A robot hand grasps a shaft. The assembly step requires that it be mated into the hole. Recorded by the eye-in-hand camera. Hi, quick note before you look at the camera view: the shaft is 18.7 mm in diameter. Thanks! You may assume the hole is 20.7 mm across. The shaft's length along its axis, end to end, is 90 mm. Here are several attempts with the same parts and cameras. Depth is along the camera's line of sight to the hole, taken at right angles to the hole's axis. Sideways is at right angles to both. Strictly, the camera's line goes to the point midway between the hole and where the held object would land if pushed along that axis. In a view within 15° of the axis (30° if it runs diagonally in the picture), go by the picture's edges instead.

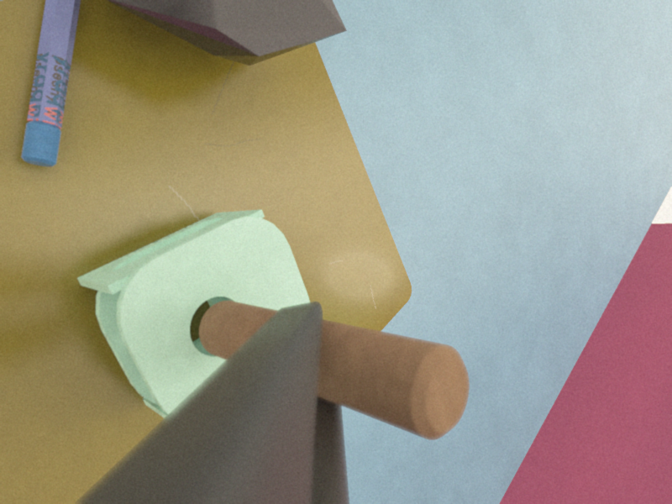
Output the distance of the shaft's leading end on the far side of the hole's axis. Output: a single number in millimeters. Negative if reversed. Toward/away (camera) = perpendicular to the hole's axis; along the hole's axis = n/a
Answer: 0.0

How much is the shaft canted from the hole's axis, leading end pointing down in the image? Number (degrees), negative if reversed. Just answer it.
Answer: 0.0
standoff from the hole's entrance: 2.8 mm

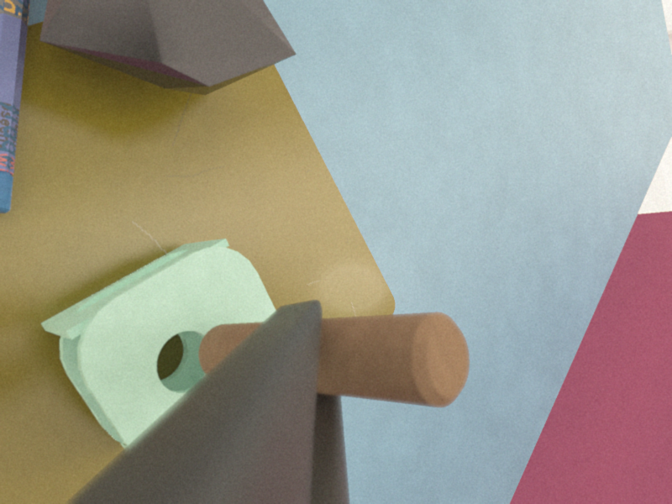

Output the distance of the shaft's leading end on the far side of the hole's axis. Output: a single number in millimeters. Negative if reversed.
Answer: +7.3

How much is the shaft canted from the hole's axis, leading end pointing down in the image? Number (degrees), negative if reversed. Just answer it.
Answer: +5.2
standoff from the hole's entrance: 7.6 mm

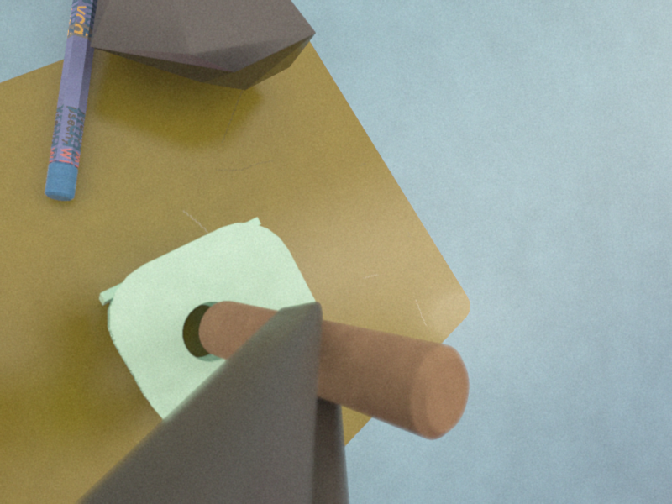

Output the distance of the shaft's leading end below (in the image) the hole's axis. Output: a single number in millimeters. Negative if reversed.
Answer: -1.3

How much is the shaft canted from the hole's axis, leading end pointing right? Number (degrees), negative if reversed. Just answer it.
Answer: -15.5

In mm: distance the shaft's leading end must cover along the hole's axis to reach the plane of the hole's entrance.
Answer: Unclear from nearly end-on: probably 0 to 9 mm. A look from the side would settle it.
